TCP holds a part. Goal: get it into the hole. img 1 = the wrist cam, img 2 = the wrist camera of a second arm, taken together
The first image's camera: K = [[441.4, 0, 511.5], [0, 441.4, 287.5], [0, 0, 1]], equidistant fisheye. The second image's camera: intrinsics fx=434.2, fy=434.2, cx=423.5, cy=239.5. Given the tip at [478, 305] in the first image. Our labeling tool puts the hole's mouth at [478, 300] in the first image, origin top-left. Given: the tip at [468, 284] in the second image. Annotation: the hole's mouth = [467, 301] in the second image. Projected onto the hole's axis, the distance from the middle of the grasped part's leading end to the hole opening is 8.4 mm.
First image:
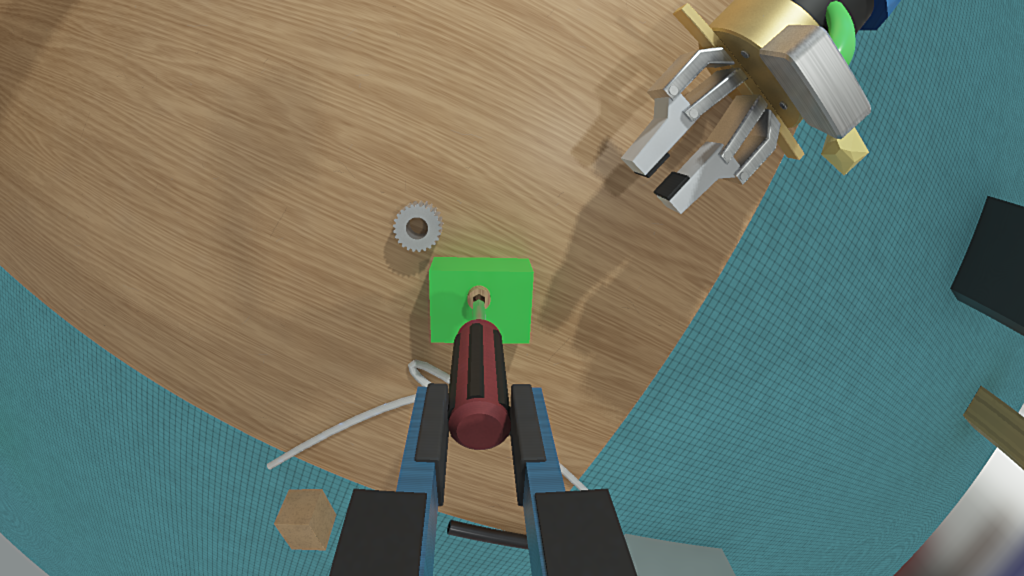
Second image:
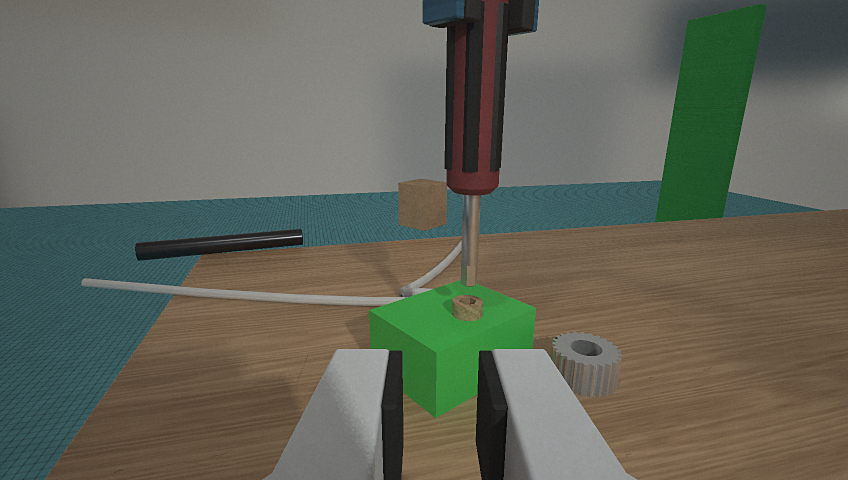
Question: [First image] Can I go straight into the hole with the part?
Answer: Yes. It's lined up and straight, so push it straight in.

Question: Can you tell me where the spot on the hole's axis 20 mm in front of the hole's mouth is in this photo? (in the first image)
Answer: [478, 313]

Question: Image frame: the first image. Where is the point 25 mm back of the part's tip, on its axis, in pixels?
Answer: [478, 322]

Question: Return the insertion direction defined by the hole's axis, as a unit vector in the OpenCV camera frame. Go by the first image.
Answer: [-0.07, -0.34, 0.94]

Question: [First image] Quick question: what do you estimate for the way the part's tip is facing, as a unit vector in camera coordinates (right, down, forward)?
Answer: [-0.07, -0.34, 0.94]

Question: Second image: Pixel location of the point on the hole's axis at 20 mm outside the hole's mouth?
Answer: [469, 259]

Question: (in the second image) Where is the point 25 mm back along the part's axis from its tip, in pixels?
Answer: [470, 230]

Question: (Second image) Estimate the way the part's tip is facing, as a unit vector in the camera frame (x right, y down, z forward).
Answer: [0.00, 0.96, 0.29]

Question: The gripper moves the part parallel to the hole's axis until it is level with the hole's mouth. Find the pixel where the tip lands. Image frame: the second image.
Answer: [468, 301]

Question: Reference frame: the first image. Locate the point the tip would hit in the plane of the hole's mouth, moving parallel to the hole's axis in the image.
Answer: [478, 299]
